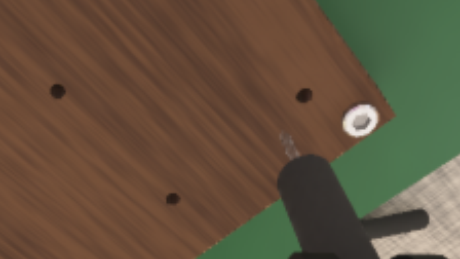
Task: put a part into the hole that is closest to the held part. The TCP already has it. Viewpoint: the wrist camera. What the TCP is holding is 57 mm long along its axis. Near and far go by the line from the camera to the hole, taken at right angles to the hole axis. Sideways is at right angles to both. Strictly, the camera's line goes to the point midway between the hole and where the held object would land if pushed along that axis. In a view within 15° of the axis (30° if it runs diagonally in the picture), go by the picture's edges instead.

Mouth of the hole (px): [304, 96]
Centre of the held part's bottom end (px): [281, 130]
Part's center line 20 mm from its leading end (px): [306, 184]
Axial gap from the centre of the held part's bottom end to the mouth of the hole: 2.4 mm
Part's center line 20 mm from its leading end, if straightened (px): [300, 184]
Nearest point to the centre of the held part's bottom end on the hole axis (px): [306, 101]
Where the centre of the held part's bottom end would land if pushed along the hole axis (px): [280, 124]
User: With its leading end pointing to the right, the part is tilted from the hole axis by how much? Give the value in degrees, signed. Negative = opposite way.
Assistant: -3
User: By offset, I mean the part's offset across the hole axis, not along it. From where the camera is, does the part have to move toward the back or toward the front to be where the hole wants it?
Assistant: front
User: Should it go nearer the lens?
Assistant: Yes
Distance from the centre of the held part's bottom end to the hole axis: 7.1 mm
